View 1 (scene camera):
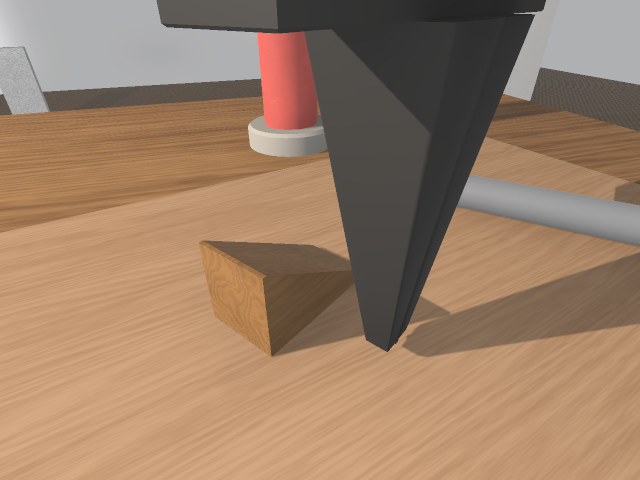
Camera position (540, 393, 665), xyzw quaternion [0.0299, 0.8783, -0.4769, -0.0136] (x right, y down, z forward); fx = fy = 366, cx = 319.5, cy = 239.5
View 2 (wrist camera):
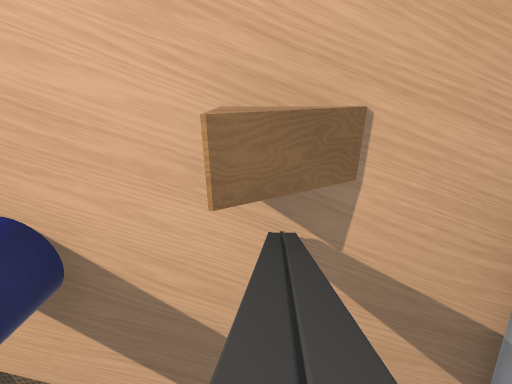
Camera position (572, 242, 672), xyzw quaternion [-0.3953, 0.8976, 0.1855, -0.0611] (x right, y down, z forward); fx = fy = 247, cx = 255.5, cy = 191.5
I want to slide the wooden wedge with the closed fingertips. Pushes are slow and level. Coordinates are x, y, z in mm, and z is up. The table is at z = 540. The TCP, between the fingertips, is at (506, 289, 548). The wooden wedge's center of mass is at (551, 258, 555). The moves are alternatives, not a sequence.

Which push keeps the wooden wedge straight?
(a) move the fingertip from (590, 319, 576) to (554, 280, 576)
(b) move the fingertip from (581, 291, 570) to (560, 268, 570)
(b)

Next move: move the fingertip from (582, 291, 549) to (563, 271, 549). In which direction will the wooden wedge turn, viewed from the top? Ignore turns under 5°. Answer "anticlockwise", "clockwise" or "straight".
straight

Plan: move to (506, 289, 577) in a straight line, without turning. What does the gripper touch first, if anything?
Nothing

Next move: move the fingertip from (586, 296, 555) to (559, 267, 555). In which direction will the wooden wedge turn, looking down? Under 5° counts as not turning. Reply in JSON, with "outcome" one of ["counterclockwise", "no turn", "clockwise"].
{"outcome": "no turn"}

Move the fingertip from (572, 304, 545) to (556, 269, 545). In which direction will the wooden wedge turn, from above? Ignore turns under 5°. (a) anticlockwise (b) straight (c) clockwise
b

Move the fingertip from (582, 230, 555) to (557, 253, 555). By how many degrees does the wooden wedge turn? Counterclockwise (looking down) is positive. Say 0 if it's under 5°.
0

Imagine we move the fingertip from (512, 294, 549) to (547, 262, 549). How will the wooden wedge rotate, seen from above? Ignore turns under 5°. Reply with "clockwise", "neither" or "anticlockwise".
neither

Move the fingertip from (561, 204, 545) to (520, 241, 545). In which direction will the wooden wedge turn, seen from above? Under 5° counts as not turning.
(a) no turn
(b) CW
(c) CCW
b

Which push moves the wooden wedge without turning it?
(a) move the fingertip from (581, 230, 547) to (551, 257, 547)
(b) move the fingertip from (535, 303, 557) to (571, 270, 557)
(a)
